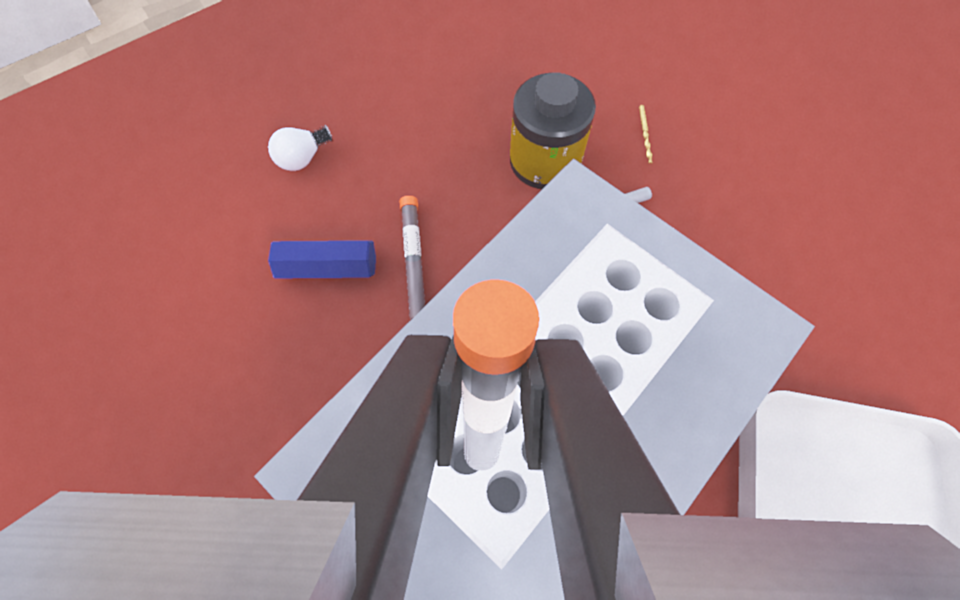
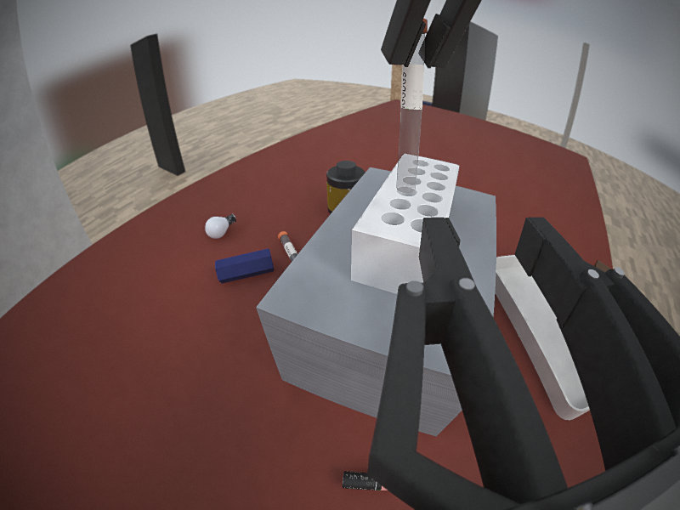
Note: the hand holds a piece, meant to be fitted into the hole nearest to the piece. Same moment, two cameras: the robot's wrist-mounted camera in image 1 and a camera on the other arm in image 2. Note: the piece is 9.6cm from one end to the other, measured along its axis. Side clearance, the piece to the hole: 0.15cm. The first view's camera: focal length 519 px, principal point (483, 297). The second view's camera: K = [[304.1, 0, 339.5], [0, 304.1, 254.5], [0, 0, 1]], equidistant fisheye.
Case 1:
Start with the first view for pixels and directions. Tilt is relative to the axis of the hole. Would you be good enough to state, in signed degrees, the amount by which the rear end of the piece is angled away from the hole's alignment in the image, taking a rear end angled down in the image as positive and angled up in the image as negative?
-7°
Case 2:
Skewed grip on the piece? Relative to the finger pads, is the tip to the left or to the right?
left
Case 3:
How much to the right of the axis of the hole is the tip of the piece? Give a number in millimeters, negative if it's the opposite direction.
+6
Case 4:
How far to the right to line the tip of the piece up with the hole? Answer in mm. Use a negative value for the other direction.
-6
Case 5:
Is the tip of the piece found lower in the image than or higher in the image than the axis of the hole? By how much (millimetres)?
lower, 2 mm
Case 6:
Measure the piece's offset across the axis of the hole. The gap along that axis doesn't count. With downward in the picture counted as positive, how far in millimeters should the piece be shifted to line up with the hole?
-2 mm
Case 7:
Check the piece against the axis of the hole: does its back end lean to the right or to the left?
right
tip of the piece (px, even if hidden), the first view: (481, 453)
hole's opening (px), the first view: (466, 453)
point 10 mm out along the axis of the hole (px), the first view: (465, 450)
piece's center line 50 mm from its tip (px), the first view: (486, 405)
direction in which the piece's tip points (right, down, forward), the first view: [-0.03, 0.48, 0.88]
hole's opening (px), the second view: (392, 217)
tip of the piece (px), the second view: (405, 189)
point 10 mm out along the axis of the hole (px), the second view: (394, 204)
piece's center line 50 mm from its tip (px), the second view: (411, 103)
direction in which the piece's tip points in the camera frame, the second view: [0.01, 0.82, 0.57]
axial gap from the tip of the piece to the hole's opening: 20 mm
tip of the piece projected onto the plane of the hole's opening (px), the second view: (402, 217)
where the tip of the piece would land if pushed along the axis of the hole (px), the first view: (482, 458)
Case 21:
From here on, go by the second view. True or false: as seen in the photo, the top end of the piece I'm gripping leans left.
True
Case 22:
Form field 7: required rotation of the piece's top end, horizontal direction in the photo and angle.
Right, 2°
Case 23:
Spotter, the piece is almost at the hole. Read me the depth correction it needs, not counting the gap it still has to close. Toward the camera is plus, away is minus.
+1 mm
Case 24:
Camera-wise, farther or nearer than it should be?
Farther
